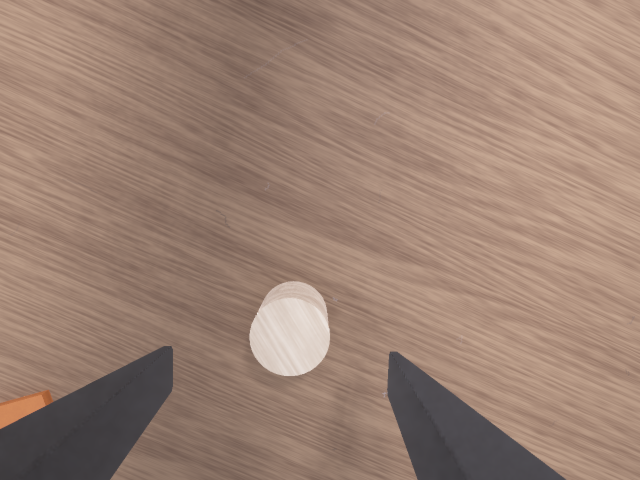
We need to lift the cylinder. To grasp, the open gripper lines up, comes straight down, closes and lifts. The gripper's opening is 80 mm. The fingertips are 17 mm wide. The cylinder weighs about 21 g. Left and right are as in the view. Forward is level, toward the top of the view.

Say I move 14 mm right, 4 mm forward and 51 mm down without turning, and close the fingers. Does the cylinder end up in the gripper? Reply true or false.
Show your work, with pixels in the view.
Open fingertips: (238, 317) and (396, 321)
Their height above the table: 9 mm
Way in: clear.
The fingers overlap it by 26 mm from their tips.
Width at the pads: 34 mm
Once gripped, the pads press on it head-on.
Weight: about 21 g
Center of mass: (292, 324), 0 mm horizontally from the middle of where it's gripped
The pads can hold that.
Answer: true

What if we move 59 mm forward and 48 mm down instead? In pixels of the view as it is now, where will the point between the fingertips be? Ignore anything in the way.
(289, 209)

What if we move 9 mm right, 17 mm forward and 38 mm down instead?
(306, 298)
